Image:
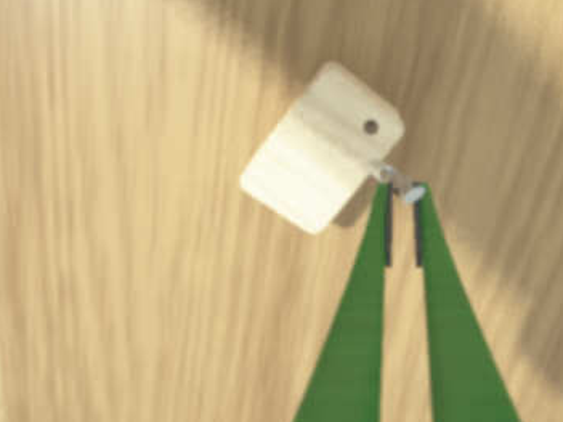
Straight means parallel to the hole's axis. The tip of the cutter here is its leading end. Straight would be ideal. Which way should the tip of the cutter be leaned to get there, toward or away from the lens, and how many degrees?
Toward the lens, 12°

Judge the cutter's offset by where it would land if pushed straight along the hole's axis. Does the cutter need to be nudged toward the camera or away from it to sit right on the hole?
Toward it

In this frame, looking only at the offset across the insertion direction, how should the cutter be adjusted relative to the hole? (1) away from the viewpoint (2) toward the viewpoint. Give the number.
2

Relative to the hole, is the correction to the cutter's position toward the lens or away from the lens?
Toward the lens

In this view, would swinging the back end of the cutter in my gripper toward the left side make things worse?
No

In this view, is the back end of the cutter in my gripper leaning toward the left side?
No
